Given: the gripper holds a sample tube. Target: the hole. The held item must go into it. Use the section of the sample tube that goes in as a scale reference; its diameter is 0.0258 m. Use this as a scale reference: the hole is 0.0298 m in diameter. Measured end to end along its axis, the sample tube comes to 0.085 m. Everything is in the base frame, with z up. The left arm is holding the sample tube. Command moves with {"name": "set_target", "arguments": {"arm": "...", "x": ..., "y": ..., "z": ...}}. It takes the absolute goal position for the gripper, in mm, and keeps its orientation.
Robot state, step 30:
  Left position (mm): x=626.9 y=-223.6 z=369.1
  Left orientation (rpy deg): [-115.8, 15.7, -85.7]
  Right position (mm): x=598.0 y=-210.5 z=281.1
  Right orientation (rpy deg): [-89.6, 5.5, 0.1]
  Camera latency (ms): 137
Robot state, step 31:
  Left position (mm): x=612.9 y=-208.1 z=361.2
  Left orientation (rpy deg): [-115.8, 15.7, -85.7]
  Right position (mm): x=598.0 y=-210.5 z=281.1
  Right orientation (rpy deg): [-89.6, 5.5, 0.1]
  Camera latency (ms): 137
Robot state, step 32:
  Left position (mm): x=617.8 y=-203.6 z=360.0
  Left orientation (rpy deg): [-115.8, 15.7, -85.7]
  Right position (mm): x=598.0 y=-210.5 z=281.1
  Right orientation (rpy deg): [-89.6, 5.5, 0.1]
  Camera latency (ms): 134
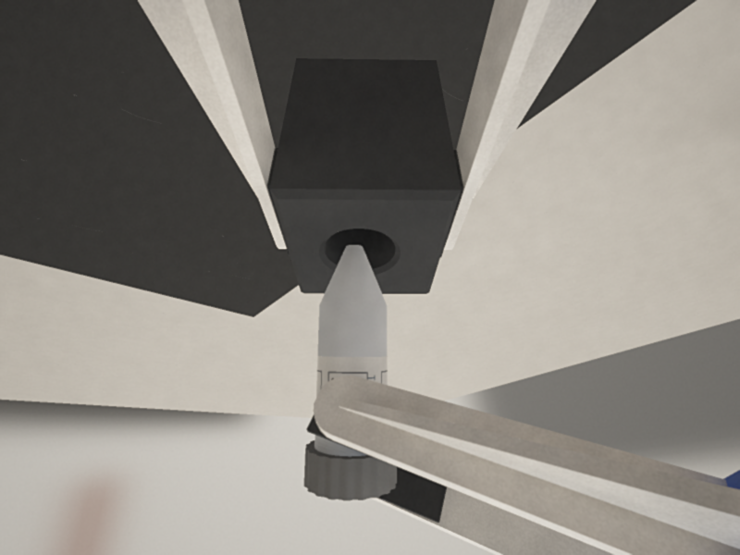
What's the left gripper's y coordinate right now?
-203.6
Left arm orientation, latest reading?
[-115.8, 15.7, -85.7]
